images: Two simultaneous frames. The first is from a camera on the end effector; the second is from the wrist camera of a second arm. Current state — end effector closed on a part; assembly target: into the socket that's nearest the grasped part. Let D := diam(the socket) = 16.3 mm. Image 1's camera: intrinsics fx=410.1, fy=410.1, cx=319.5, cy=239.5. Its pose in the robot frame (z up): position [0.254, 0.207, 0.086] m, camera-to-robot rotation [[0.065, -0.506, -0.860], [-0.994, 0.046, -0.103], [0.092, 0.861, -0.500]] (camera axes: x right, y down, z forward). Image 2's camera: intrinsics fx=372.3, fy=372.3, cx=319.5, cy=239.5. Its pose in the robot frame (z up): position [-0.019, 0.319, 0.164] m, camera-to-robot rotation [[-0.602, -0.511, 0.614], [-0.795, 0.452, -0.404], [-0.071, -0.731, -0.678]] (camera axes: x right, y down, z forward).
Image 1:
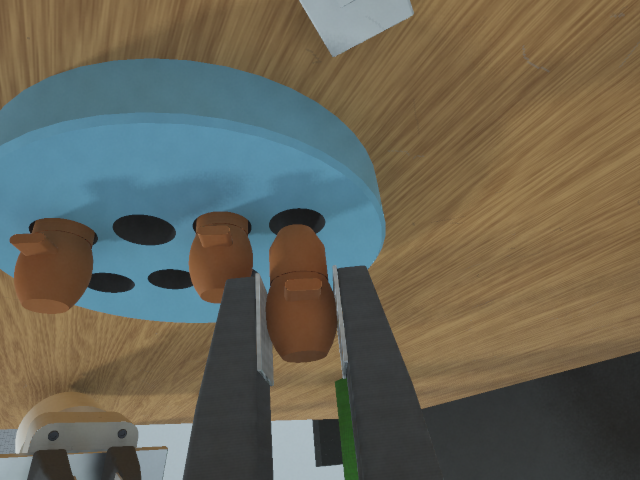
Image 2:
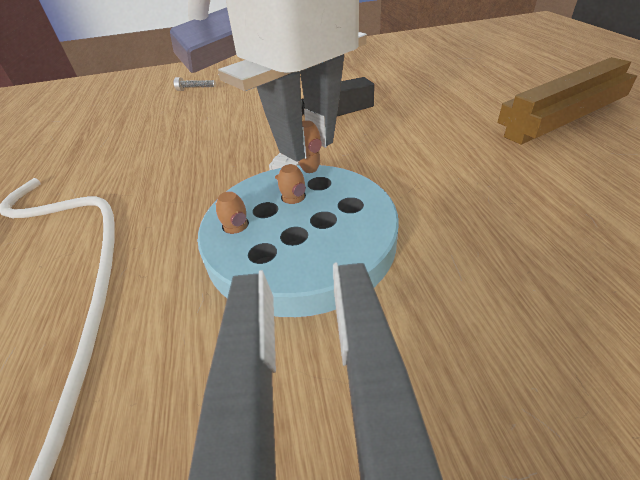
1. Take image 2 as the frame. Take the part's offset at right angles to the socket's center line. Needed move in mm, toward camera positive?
5.9 mm
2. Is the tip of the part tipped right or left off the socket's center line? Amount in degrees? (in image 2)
0°
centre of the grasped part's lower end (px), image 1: (295, 233)
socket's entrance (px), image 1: (297, 224)
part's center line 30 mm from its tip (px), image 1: (304, 347)
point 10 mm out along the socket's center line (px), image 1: (299, 254)
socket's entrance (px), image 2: (319, 183)
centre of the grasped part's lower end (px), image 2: (310, 169)
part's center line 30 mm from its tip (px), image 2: (305, 127)
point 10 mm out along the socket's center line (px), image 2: (318, 170)
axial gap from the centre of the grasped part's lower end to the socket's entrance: 7.9 mm
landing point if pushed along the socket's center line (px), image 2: (311, 179)
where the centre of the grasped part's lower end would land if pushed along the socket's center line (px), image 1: (293, 209)
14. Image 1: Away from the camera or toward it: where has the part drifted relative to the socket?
Toward it
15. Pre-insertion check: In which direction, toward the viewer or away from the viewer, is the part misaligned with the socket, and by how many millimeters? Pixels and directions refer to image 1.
Toward the viewer, 7.9 mm
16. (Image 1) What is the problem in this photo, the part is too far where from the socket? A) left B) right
A
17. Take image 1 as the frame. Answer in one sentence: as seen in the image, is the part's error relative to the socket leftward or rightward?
Its error is leftward.
